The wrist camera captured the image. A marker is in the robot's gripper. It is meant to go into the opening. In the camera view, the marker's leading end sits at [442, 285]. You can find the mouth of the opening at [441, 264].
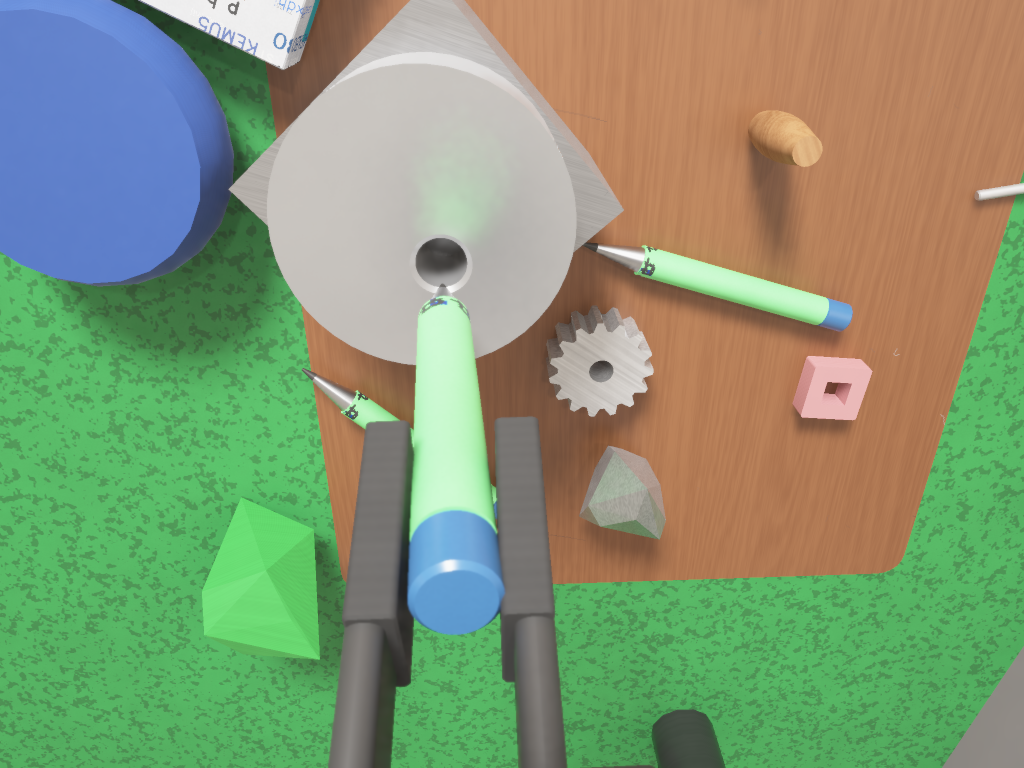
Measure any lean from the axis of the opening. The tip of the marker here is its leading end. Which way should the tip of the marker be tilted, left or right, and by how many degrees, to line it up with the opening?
Right, 2.9 degrees
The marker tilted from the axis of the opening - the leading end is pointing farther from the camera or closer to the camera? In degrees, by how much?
Farther, 2.3 degrees
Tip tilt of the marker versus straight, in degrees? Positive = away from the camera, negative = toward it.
+2.3°
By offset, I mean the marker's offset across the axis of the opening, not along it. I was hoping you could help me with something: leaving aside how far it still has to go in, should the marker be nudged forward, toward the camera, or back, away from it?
forward
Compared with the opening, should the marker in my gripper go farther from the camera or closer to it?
It should go closer to the camera.
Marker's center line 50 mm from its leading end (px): [445, 348]
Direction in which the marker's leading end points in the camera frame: [-0.10, -0.45, 0.89]
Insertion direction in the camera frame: [-0.04, -0.48, 0.88]
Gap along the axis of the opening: 1.8 mm
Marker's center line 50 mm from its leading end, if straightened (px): [434, 354]
